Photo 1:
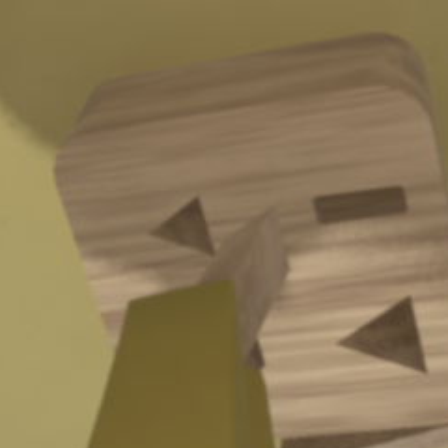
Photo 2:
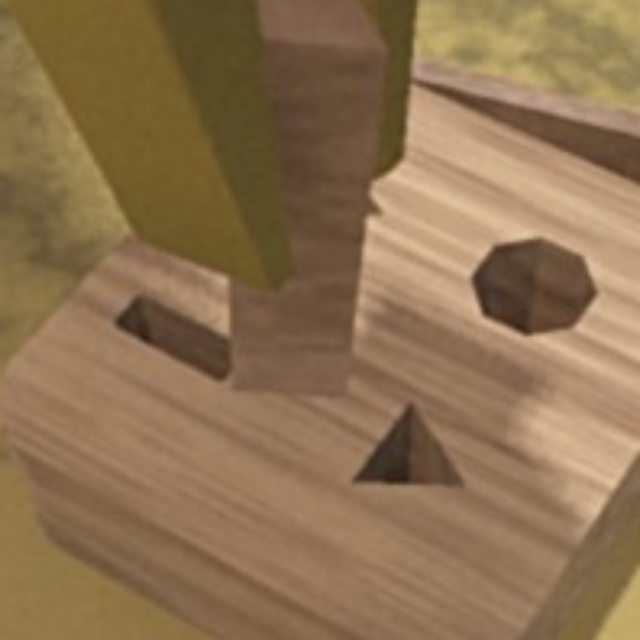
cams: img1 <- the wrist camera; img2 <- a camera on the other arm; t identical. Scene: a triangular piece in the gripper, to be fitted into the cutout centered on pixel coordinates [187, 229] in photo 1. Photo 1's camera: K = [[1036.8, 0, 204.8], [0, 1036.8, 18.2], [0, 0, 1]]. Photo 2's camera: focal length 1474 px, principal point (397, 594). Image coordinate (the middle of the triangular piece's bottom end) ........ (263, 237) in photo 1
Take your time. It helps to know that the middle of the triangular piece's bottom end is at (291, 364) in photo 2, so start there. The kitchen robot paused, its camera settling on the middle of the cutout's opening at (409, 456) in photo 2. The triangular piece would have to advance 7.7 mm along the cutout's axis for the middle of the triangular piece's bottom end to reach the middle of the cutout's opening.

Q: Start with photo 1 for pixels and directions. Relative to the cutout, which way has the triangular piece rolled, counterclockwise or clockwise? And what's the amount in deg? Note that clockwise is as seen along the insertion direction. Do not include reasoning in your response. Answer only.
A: 0°
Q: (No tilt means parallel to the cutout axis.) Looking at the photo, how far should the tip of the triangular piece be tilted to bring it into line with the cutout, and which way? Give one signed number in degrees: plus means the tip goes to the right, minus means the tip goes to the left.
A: -11°
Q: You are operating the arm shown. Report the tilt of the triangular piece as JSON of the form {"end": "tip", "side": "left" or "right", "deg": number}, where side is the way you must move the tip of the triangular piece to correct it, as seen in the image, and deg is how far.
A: {"end": "tip", "side": "left", "deg": 11}
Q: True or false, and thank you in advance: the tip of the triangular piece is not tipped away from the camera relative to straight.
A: False
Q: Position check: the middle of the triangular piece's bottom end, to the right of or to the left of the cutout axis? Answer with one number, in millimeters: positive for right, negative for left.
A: 15
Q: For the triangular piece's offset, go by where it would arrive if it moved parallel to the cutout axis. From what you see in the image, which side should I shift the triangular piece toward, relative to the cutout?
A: The left
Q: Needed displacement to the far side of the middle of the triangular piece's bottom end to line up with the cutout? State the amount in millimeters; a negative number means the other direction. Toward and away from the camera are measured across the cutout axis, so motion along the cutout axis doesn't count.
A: 7
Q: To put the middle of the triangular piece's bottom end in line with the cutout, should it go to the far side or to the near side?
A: far side
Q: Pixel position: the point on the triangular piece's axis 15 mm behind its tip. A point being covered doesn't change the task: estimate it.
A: (239, 279)
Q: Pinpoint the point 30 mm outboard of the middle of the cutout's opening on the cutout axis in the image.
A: (159, 327)
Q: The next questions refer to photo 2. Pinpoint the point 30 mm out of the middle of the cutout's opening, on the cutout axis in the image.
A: (414, 298)
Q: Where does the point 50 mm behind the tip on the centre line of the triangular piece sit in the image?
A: (300, 113)
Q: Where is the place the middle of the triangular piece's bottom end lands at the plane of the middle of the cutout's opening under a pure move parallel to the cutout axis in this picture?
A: (294, 401)
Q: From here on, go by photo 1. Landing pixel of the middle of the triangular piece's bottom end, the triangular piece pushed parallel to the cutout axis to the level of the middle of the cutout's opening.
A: (267, 214)
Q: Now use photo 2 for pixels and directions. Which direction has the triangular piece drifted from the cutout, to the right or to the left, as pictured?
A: It has drifted to the left.
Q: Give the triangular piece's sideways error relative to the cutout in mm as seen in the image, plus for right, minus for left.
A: -14 mm
